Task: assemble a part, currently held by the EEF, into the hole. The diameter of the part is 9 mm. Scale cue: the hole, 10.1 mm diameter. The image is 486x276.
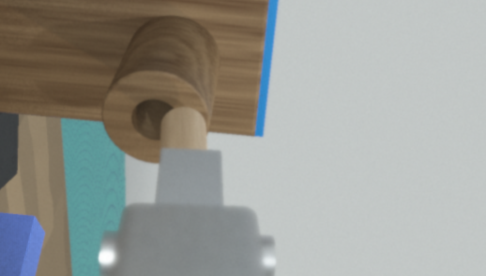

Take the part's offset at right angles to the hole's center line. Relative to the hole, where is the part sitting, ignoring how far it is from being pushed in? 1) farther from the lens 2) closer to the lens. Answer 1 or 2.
2

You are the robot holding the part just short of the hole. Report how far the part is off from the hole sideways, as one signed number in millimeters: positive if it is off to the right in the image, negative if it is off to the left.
+6 mm

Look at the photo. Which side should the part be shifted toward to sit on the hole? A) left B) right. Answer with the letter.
A
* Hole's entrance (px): (155, 120)
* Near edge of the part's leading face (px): (187, 109)
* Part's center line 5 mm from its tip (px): (183, 136)
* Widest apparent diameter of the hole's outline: 48 px
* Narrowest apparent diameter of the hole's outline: 40 px
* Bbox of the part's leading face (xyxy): [166, 109, 200, 139]
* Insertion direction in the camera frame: [0.05, -0.50, 0.87]
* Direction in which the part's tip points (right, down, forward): [-0.09, -0.46, 0.88]
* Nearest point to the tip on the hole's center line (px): (151, 131)
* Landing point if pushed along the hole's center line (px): (186, 112)
